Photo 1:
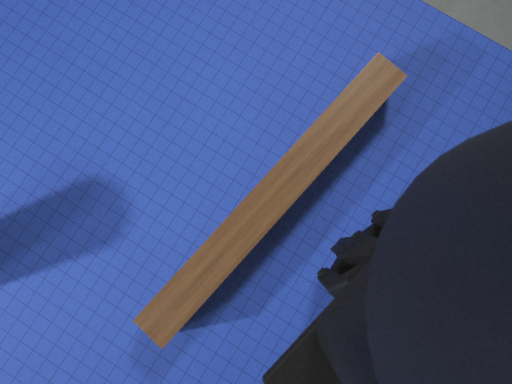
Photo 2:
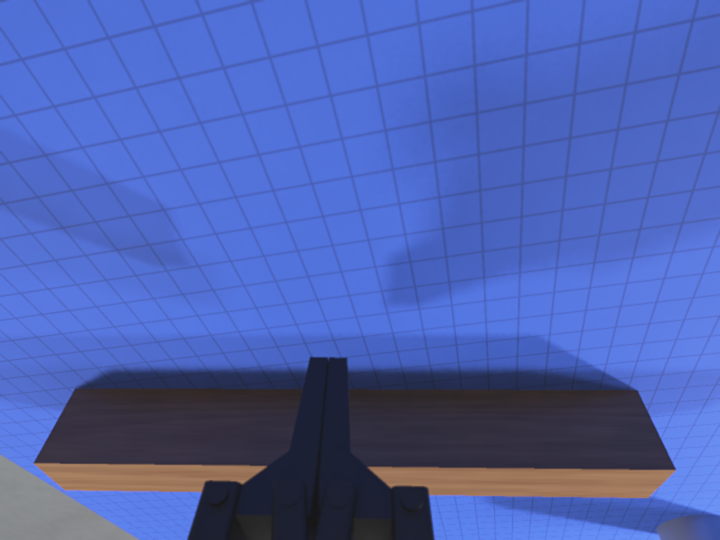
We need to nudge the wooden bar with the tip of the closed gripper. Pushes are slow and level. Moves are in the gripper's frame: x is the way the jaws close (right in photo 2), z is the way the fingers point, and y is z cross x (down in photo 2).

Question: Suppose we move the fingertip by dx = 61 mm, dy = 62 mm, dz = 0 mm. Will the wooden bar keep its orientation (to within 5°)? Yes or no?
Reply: No

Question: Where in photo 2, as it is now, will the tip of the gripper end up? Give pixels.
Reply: (499, 475)

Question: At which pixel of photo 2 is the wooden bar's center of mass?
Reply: (348, 440)

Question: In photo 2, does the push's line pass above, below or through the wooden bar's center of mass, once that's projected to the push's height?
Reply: Above it

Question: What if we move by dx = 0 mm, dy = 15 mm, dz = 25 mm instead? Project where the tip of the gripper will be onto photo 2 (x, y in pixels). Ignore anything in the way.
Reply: (337, 340)

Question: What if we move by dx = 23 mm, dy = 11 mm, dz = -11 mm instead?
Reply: (411, 435)

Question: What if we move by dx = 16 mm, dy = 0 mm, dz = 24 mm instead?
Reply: (384, 317)

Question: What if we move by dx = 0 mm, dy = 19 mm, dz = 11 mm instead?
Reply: (334, 382)

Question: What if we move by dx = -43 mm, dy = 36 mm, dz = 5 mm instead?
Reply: (213, 422)
